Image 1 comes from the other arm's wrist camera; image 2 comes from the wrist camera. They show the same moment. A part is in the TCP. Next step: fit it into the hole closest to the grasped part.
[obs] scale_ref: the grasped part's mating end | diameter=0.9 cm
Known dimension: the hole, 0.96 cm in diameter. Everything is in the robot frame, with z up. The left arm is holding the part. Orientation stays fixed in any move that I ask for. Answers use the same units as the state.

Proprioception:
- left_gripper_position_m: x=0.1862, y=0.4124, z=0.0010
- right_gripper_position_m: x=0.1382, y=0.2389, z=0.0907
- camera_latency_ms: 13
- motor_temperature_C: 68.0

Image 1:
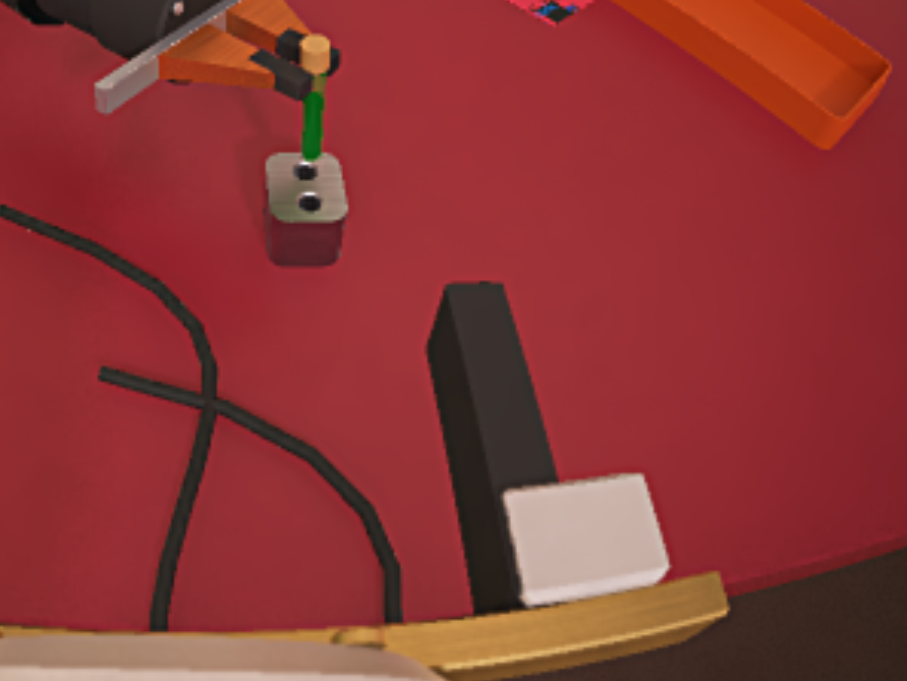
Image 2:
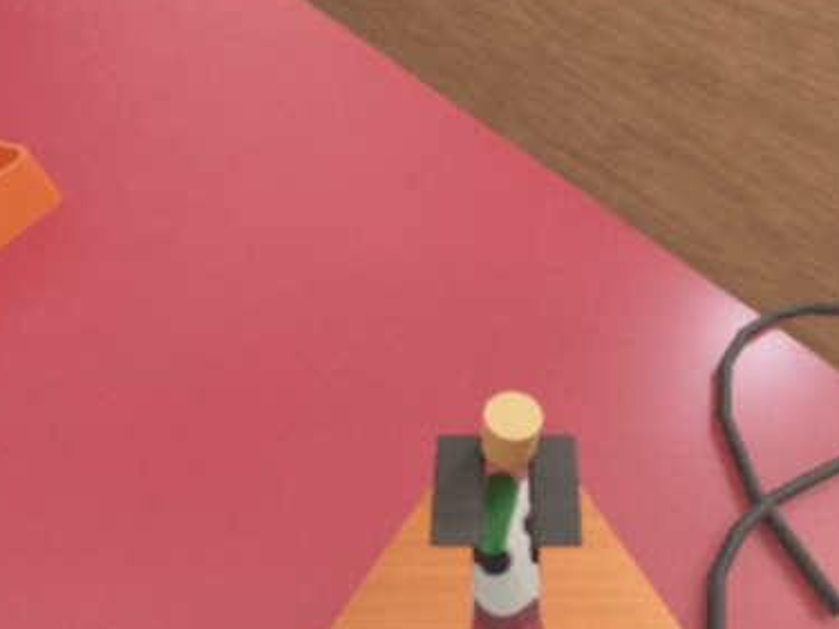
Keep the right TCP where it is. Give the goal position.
x=0.1382, y=0.2389, z=0.0907

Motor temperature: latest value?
68.0 C
